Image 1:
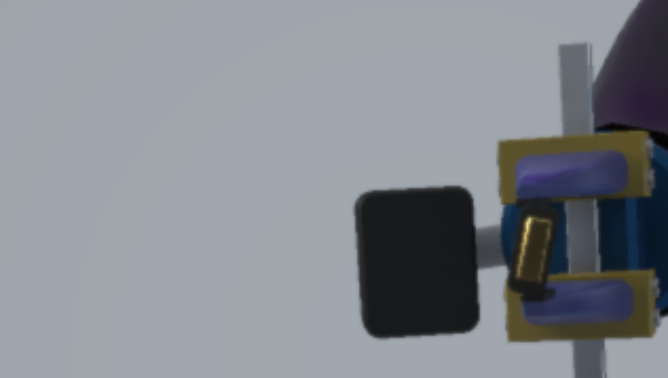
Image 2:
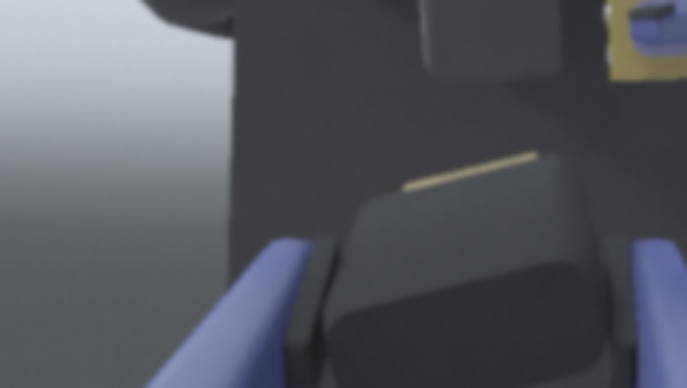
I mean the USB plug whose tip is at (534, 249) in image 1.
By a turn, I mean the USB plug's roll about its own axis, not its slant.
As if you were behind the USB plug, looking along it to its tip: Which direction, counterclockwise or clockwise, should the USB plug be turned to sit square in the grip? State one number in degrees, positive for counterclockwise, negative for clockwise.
-14.0
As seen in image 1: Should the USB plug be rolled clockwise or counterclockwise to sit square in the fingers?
Counterclockwise
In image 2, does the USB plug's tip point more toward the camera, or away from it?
Away
